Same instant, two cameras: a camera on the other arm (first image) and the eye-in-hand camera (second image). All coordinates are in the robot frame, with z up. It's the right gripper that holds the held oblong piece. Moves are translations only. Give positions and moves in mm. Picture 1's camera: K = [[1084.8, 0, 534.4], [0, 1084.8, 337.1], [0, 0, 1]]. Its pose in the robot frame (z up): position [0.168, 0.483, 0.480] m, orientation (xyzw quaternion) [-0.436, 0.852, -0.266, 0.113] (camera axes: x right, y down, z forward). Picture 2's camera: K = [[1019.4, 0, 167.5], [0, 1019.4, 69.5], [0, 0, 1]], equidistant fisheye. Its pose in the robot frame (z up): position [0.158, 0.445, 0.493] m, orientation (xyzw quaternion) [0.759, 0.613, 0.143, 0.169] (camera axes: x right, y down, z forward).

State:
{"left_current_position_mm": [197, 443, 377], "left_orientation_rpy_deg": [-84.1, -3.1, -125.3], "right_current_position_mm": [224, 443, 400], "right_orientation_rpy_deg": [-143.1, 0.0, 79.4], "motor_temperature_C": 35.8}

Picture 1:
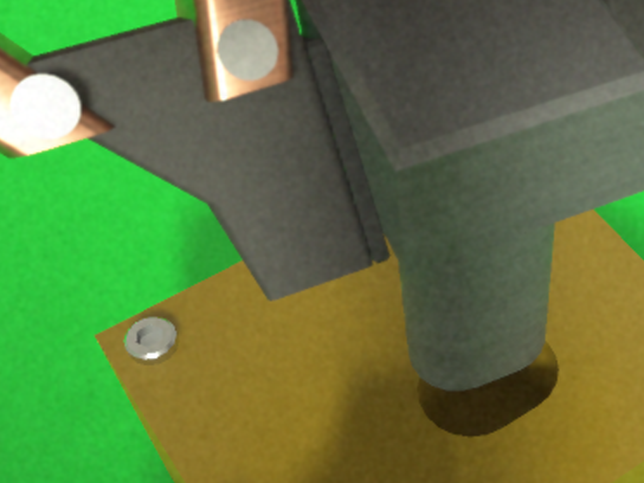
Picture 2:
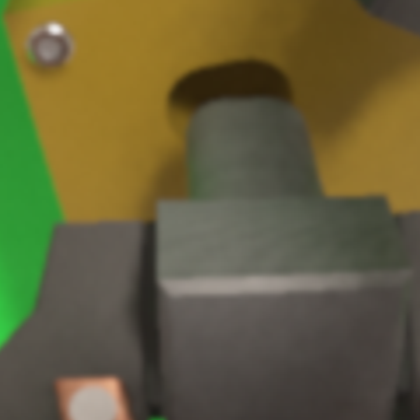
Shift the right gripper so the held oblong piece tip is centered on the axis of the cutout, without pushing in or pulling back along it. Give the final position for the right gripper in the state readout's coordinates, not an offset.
[224, 441, 400]
